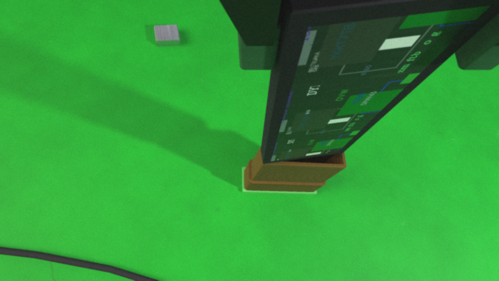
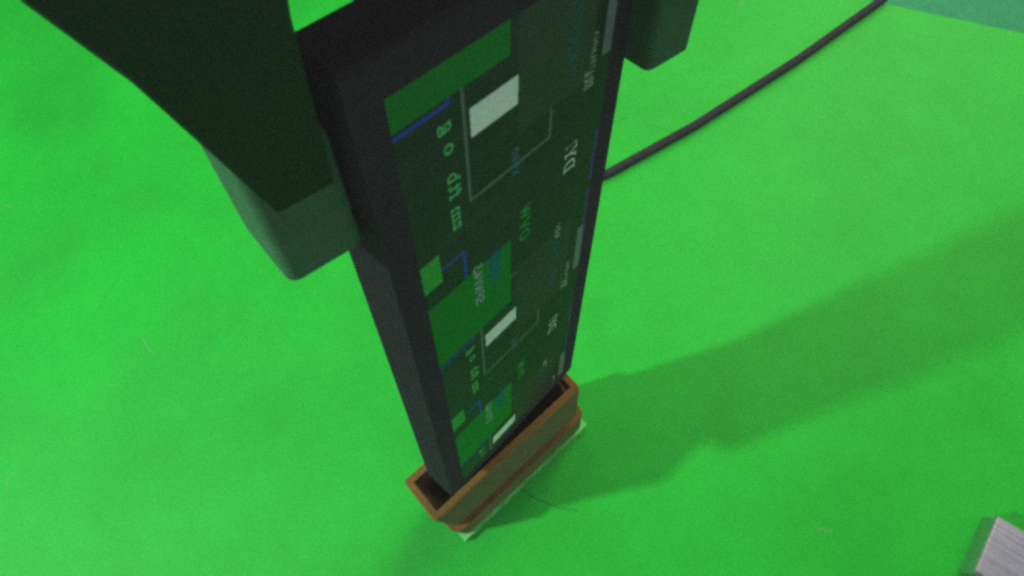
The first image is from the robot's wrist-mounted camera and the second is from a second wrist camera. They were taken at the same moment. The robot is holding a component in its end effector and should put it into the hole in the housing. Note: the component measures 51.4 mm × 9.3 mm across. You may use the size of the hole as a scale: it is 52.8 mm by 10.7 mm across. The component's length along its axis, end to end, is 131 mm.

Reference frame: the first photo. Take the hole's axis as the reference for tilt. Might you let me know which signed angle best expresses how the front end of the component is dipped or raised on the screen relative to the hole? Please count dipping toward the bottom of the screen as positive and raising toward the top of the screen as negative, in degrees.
-6.0°
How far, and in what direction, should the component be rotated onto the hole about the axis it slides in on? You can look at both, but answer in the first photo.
7.4 degrees clockwise
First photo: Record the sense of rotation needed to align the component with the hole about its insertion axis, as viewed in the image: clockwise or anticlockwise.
clockwise
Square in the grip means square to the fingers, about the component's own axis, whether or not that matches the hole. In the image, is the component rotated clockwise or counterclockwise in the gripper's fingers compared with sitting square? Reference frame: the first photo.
counterclockwise
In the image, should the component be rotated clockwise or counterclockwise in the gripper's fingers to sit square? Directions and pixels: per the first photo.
clockwise
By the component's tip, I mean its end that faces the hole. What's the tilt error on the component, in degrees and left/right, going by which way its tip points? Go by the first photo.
10.7° right
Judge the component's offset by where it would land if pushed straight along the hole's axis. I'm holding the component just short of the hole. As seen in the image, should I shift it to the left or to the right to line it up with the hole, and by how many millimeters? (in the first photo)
To the right, 5 mm
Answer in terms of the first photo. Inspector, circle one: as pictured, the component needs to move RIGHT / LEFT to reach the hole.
Right
